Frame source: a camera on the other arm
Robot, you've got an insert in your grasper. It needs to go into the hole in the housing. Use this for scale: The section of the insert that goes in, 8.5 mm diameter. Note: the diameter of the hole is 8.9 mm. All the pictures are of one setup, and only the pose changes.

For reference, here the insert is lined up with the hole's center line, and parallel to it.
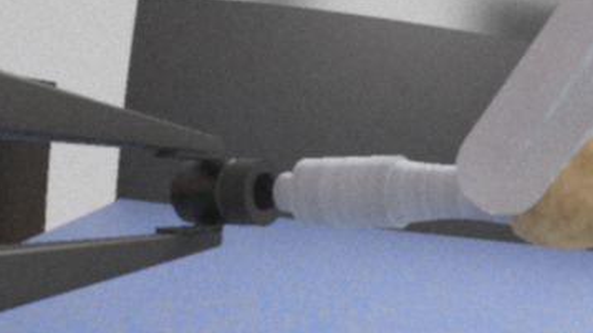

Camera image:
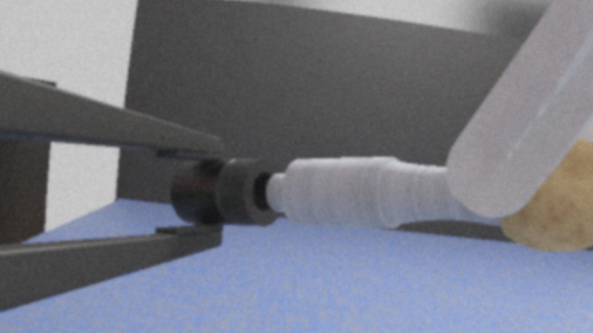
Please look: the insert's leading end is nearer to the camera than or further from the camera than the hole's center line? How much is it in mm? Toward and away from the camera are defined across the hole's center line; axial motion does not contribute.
0.0 mm
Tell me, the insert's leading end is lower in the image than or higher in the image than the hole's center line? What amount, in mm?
0.0 mm
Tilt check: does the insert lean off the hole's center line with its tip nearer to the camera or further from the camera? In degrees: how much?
nearer, 0.1°
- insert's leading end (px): [277, 192]
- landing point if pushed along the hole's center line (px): [265, 192]
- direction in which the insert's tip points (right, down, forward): [-0.86, -0.01, 0.51]

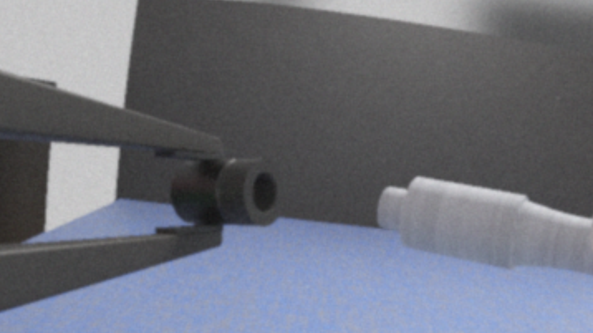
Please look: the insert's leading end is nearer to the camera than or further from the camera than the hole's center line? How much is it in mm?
further, 2.4 mm
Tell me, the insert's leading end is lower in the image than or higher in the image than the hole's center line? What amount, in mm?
lower, 3.1 mm
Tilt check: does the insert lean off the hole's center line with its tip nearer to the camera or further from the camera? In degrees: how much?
nearer, 4.0°
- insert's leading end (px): [385, 207]
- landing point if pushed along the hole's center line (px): [271, 206]
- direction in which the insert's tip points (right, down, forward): [-0.88, -0.17, 0.44]

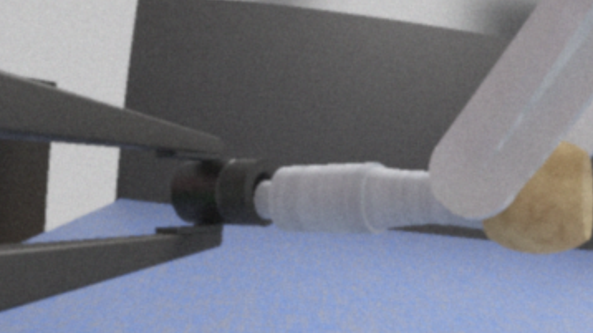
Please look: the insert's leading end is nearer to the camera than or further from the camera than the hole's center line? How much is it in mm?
nearer, 0.3 mm
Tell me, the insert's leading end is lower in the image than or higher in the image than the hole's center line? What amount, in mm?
lower, 1.7 mm
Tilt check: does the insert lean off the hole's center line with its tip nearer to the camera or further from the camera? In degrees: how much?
further, 0.2°
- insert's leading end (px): [265, 200]
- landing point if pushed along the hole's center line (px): [264, 200]
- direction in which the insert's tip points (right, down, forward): [-0.86, 0.01, 0.51]

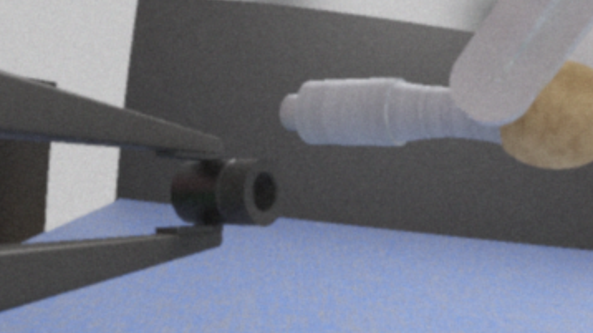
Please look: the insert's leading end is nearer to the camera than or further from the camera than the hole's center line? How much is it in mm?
further, 8.3 mm
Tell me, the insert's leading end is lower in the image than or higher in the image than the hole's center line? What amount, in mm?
higher, 18.2 mm
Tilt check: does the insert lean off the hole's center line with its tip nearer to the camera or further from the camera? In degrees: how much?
further, 0.6°
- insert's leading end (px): [290, 112]
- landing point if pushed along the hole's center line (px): [282, 113]
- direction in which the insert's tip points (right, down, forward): [-0.86, -0.06, 0.51]

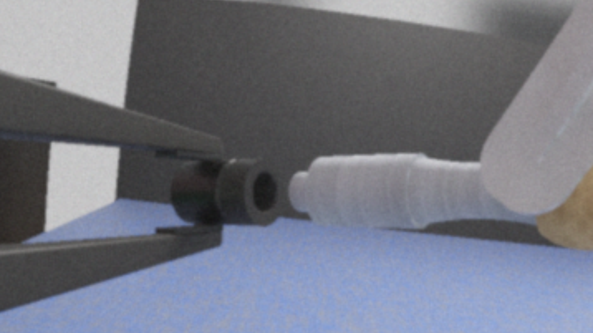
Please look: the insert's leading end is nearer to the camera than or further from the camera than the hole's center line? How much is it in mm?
nearer, 2.1 mm
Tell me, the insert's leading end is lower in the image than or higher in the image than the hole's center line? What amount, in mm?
higher, 0.1 mm
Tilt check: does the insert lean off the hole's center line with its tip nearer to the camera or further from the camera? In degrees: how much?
further, 1.5°
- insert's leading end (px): [300, 191]
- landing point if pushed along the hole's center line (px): [259, 192]
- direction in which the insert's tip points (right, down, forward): [-0.85, 0.00, 0.53]

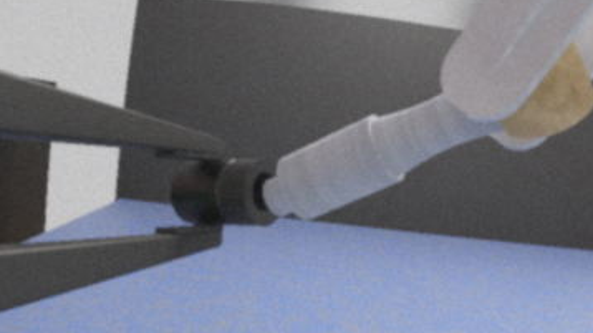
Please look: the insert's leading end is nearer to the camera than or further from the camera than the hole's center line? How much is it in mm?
nearer, 2.4 mm
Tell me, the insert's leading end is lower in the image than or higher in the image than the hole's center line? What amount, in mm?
lower, 1.4 mm
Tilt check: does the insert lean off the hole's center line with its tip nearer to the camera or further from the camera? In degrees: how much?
nearer, 4.6°
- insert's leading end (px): [274, 198]
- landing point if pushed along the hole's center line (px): [259, 198]
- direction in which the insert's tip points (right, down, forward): [-0.84, 0.36, 0.41]

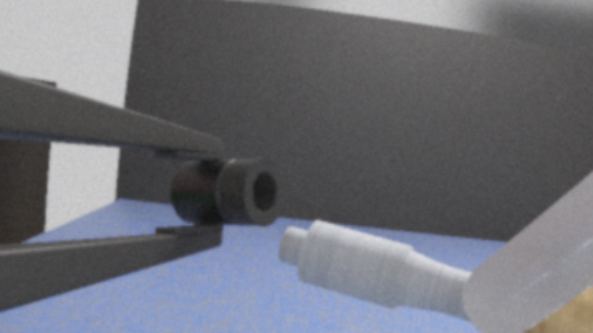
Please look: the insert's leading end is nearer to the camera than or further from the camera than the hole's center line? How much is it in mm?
further, 4.9 mm
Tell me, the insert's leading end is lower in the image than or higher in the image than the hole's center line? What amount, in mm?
lower, 11.8 mm
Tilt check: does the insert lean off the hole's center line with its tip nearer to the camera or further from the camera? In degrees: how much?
nearer, 14.9°
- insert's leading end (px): [285, 244]
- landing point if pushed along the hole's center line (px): [276, 243]
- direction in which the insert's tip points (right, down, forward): [-0.93, -0.25, 0.27]
